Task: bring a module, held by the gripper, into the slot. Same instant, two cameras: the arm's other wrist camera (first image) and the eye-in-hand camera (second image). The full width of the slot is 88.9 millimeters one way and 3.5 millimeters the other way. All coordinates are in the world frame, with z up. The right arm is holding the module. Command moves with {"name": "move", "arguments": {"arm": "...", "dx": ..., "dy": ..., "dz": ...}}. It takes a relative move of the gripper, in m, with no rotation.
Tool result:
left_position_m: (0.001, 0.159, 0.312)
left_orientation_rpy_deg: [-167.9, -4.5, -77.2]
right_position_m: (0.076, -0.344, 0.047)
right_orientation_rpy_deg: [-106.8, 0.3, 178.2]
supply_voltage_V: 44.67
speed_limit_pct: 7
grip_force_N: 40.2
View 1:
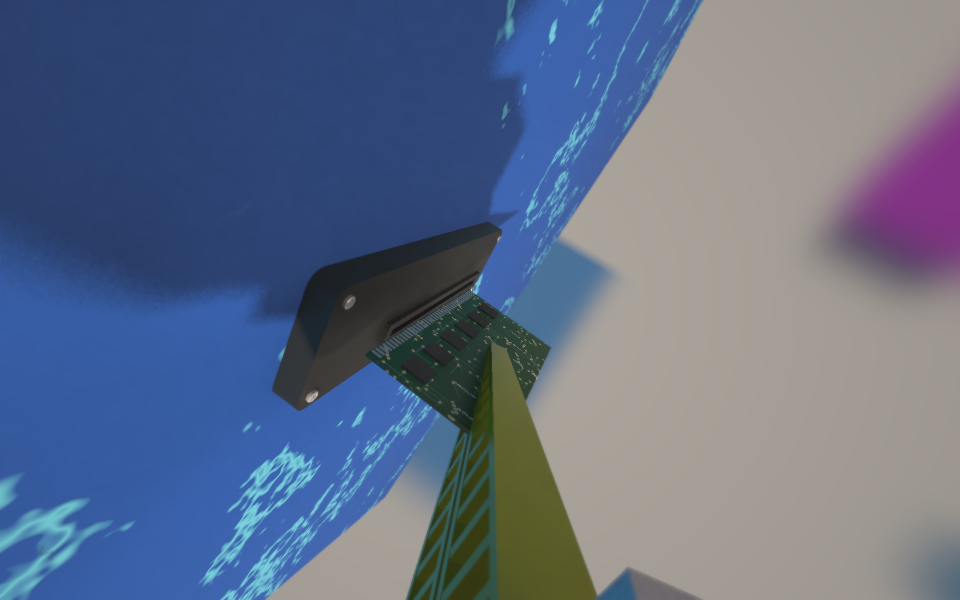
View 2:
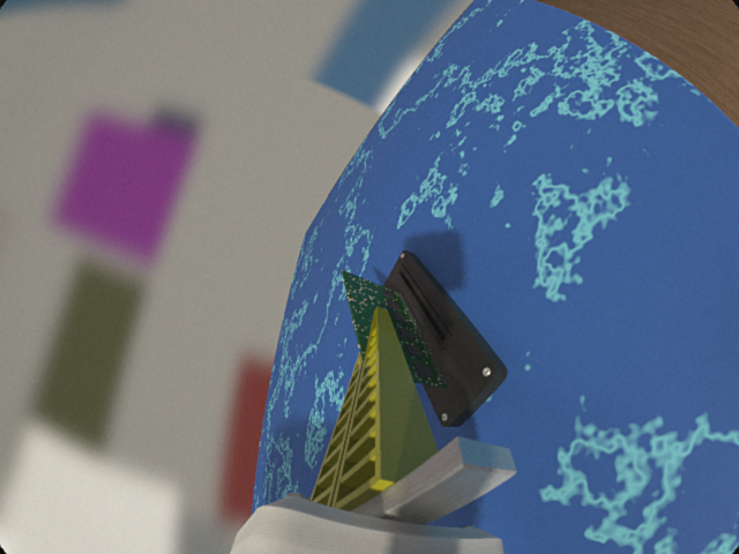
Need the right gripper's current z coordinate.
0.047 m

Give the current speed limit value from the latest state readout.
7%
